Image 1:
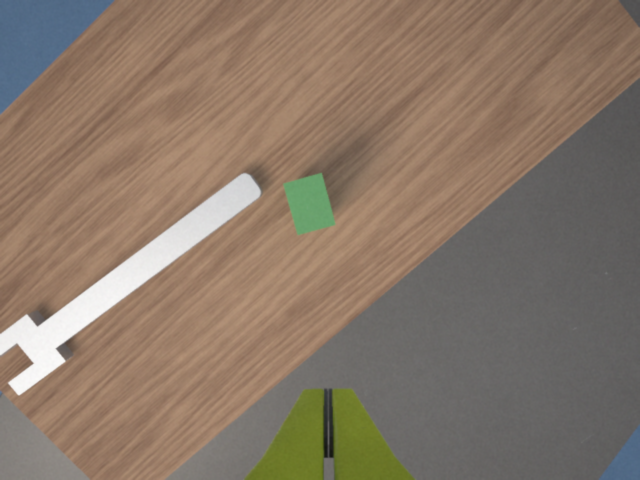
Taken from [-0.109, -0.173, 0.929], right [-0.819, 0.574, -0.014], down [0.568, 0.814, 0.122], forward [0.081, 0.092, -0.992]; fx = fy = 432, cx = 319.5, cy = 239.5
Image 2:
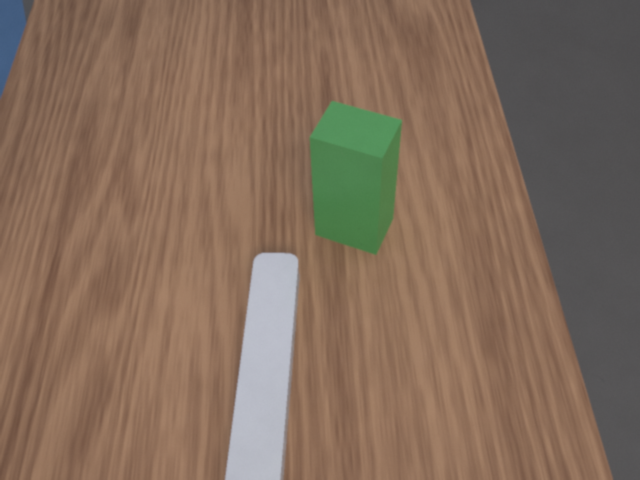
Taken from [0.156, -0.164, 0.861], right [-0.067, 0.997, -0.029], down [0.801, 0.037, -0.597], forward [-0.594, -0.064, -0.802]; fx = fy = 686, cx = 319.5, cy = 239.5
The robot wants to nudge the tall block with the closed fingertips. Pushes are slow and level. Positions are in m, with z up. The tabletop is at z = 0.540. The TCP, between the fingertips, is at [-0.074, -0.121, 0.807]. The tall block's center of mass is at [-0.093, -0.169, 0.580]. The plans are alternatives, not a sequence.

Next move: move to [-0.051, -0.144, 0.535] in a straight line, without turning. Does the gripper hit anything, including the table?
Yes

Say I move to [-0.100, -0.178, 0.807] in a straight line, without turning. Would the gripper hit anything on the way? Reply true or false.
false

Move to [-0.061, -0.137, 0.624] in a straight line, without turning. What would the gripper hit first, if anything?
Nothing
